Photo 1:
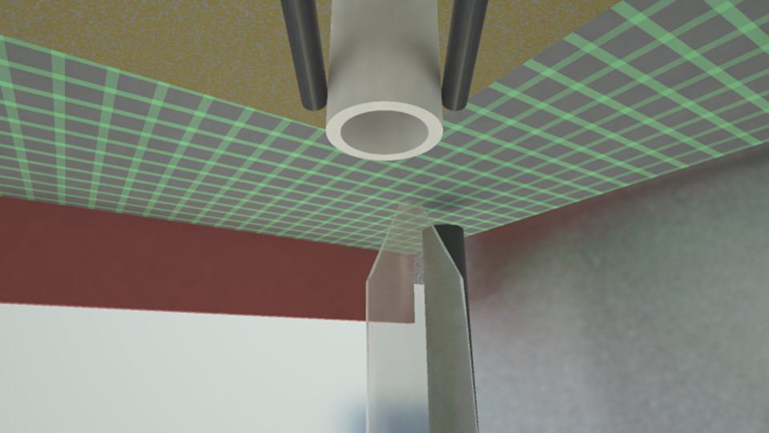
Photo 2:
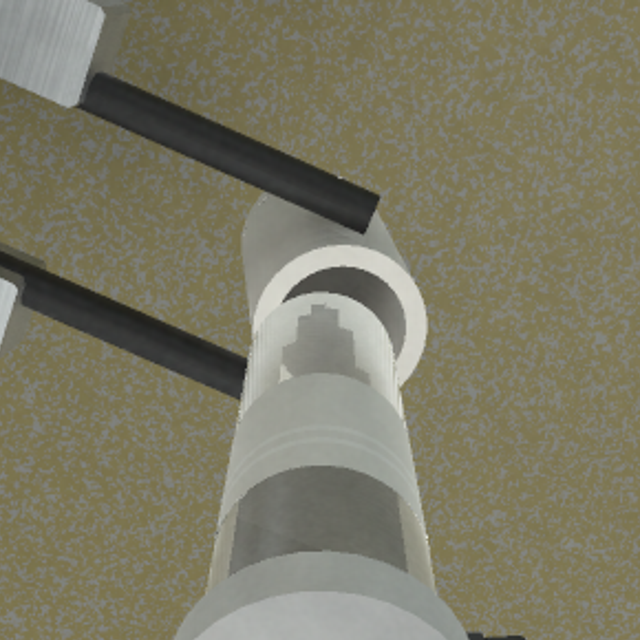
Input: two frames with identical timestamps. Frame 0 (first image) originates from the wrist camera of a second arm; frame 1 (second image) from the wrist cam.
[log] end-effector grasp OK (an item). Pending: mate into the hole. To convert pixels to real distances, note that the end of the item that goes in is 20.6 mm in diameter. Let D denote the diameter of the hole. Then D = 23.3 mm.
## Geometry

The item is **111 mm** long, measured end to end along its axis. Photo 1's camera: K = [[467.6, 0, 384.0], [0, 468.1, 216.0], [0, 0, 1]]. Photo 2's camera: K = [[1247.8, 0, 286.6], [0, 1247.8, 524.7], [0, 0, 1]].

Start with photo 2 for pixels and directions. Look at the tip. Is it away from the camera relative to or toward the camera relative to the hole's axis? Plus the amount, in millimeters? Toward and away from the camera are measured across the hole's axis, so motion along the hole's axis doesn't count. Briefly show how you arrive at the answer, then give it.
Photo 2: tip at x=321, y=328, hole at x=340, y=331
Photo 1: tip at x=410, y=205, hole at x=384, y=134
Let g be the gap along the axis, d the offset away from photo 2's camera, and s the offset to the right in photo 2
s ≈ -2.8 mm
In photo 2 it looks -1.4 mm out along the axis: 0.34 g + 0.94 d + 0.02 s = -1.4
In photo 1 it looks 16.1 mm out along the axis: 0.87 g + 0.31 d + 0.38 s = 16.1
Solving: g = 23.2 mm, d = -9.8 mm
=> Toward, 9.8 mm

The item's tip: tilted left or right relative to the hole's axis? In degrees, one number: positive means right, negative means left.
4

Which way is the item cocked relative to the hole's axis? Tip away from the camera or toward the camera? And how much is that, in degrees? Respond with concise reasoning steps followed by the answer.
If it were straight, the item would be seen about 20° from end-on
It's seen about 16° from end-on
Its tail end leans 20 - 16 = 4° toward the camera, so its tip points away from the camera
=> Away, 4°

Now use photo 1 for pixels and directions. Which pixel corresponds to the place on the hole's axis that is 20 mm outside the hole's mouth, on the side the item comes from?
x=384, y=205

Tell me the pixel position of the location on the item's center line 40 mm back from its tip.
x=419, y=390

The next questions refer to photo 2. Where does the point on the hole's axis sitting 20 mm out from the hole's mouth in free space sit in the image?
x=353, y=372

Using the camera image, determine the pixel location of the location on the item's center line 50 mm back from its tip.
x=321, y=443

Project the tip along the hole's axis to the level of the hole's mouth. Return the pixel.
x=308, y=283

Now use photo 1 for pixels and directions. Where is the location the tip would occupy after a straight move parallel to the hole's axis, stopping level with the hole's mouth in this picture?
x=408, y=117
